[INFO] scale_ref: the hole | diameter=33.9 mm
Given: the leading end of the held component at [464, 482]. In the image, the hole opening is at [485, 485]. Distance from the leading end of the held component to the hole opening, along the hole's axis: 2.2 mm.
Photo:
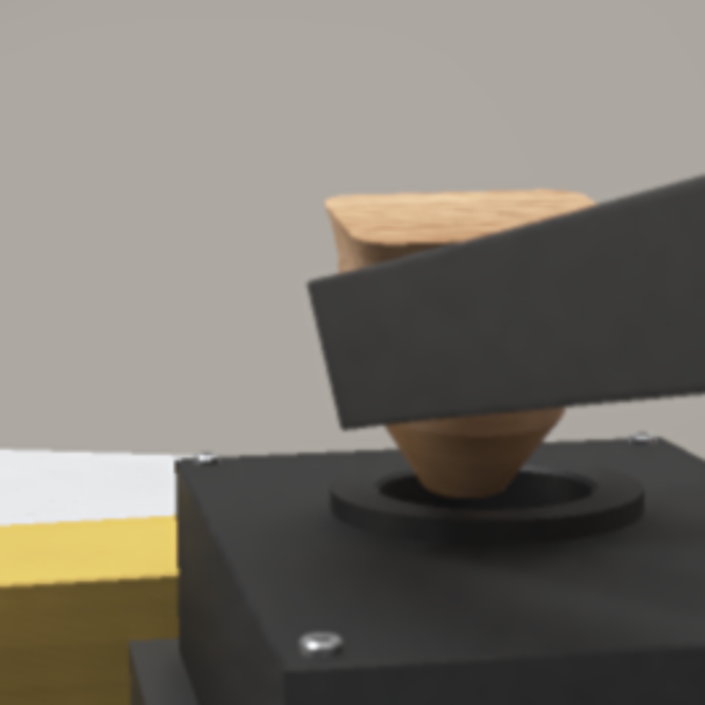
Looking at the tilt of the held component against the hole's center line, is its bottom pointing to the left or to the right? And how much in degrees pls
2° left

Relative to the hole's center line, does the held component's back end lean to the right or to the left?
right

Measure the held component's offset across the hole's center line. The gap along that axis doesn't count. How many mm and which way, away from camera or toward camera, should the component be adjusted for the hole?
8.5 mm away from the camera.

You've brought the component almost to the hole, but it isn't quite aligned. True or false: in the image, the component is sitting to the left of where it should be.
True

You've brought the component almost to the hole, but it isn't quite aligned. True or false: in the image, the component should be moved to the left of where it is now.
False

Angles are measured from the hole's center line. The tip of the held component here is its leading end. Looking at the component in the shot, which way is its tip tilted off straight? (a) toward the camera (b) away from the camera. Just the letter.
b
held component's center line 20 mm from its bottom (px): [468, 359]
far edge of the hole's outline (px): [484, 464]
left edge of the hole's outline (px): [378, 485]
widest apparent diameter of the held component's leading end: 83 px
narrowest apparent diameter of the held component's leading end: 28 px
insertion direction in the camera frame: [0.03, 0.99, 0.12]
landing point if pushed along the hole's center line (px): [464, 496]
